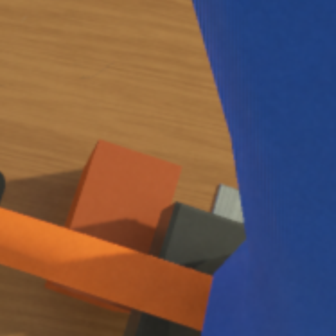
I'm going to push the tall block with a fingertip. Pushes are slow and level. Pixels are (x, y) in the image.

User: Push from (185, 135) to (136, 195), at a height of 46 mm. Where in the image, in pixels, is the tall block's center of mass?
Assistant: (107, 232)

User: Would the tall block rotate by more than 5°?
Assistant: No.
